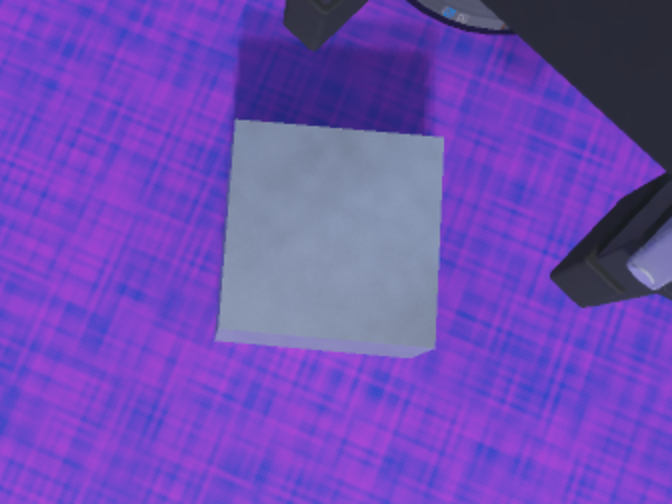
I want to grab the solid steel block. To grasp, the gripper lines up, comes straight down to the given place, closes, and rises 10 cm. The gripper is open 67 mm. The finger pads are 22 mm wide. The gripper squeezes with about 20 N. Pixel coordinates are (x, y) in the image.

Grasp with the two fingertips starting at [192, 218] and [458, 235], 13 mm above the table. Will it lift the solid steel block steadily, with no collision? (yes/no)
yes
